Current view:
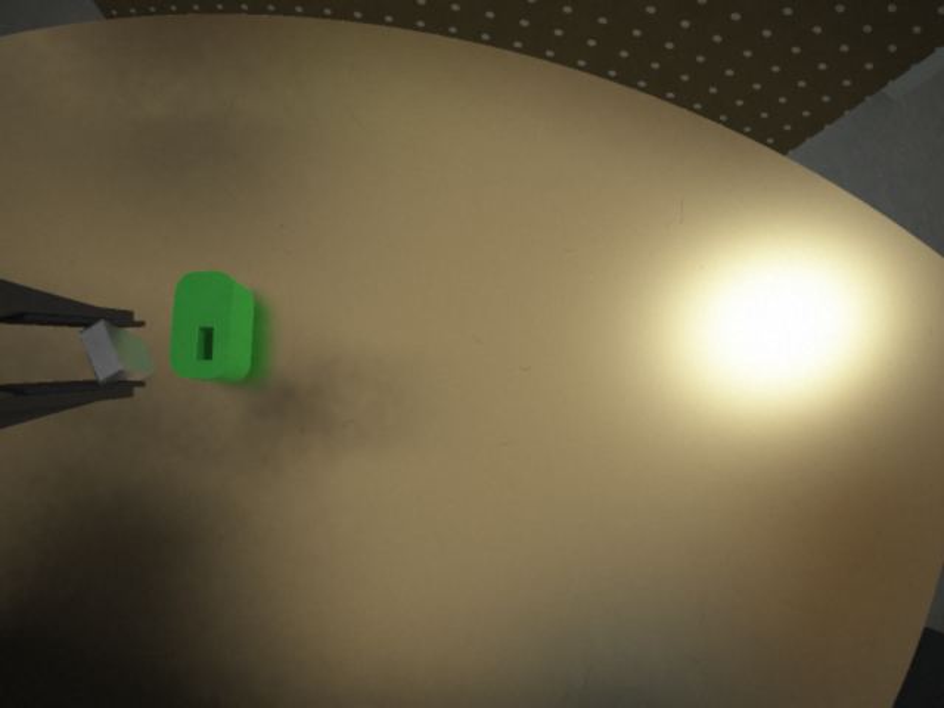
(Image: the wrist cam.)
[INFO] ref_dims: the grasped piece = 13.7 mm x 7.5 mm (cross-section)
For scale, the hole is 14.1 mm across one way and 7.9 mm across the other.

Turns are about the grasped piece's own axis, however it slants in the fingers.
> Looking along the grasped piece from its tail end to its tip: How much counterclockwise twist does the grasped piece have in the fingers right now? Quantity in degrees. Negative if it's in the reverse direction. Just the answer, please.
26
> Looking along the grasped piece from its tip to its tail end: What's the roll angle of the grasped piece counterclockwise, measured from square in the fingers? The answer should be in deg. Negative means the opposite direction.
-26
